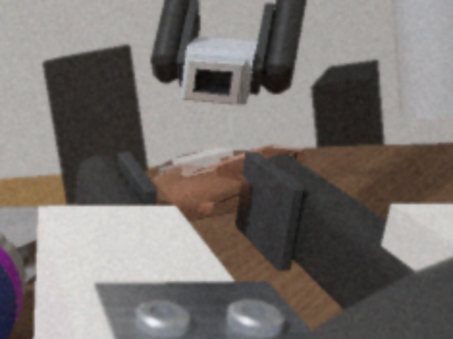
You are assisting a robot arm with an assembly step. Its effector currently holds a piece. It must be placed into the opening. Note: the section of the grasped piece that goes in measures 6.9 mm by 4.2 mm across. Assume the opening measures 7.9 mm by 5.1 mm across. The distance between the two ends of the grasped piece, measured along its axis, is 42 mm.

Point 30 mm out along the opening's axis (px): [194, 112]
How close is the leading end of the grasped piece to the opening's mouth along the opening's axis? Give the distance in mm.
Unclear when looking along the axis: probably 13 to 33 mm. A side view would help.
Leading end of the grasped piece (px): [292, 154]
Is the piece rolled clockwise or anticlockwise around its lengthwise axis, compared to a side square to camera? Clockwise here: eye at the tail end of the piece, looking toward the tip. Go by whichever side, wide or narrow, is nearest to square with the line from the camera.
Clockwise
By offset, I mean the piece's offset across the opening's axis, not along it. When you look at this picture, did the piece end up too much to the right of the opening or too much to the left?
right
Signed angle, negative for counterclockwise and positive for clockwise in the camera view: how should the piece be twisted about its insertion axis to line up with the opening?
8°
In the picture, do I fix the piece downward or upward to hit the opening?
Fix it upward in the picture.
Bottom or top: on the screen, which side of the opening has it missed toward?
bottom
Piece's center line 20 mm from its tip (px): [230, 178]
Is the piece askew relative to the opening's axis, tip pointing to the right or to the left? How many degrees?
30 deg right
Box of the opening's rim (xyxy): [194, 70, 231, 94]
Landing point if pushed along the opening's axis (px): [295, 119]
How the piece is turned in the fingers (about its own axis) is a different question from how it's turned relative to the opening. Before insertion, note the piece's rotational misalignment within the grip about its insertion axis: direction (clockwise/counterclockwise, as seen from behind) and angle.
Counterclockwise, 10°
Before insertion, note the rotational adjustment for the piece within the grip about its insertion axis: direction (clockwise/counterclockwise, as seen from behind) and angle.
Clockwise, 10°
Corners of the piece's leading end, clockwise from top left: [279, 144], [306, 148], [305, 165], [278, 160]
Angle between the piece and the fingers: 56 deg
